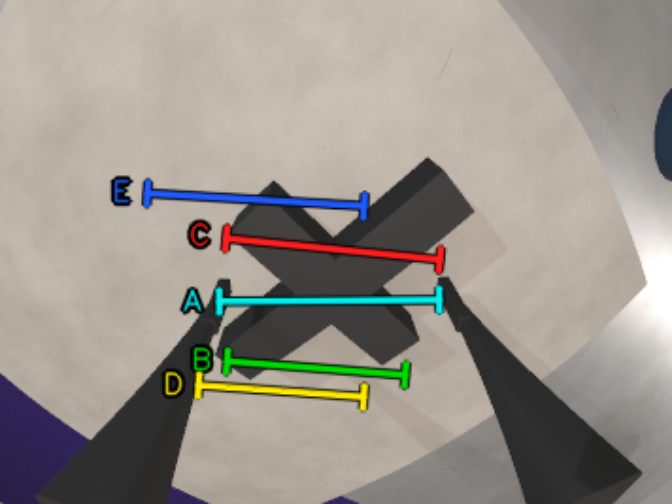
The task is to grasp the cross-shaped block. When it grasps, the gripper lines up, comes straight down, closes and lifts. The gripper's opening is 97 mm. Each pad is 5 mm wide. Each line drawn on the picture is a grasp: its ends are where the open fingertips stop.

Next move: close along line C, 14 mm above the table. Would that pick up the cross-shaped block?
Yes.
